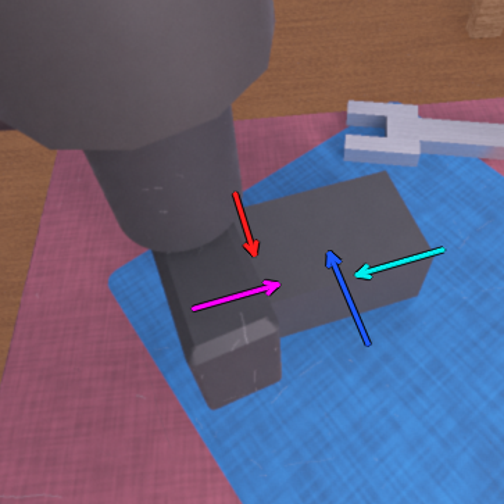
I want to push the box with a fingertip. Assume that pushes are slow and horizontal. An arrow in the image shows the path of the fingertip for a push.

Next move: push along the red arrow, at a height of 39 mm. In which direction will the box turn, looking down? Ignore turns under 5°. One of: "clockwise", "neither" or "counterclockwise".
counterclockwise
